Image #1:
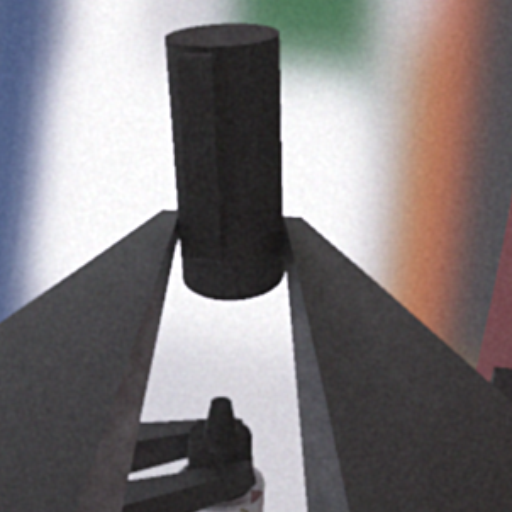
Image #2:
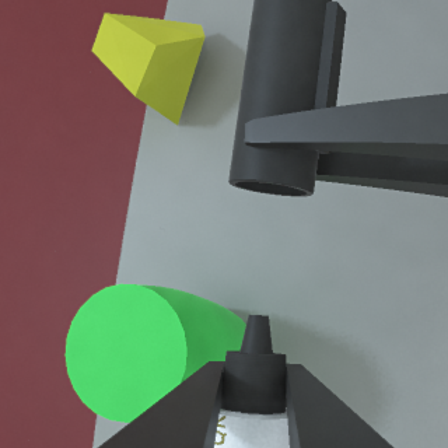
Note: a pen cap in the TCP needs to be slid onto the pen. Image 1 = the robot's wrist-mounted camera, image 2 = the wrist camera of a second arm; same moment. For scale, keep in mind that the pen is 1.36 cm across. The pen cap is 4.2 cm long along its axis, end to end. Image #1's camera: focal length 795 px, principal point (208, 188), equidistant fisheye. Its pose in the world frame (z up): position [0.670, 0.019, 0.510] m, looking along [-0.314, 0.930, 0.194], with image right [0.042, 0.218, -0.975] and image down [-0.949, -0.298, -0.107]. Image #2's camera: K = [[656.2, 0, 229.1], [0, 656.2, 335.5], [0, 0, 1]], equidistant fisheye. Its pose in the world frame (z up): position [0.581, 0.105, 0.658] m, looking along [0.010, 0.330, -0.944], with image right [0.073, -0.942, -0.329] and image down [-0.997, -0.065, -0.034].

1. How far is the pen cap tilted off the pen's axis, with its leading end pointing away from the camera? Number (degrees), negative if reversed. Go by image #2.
4

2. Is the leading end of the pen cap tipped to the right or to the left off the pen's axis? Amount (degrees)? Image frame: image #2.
left, 4°
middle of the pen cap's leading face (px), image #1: (233, 276)
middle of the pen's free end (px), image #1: (221, 401)
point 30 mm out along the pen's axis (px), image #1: (223, 254)
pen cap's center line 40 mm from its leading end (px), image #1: (222, 47)
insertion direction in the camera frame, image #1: [-0.01, 0.95, 0.31]
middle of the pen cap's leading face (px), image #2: (270, 188)
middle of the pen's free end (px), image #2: (258, 315)
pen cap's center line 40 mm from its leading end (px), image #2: (293, 12)
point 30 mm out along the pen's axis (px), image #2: (267, 169)
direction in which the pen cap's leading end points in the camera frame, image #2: [-0.13, 0.99, 0.09]
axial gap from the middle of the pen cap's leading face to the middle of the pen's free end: 26 mm
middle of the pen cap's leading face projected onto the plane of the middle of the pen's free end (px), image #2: (263, 315)
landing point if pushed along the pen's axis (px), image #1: (230, 404)

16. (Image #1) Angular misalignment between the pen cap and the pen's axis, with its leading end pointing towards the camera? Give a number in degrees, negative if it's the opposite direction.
-5

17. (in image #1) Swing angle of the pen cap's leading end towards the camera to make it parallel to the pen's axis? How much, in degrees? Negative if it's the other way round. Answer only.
5
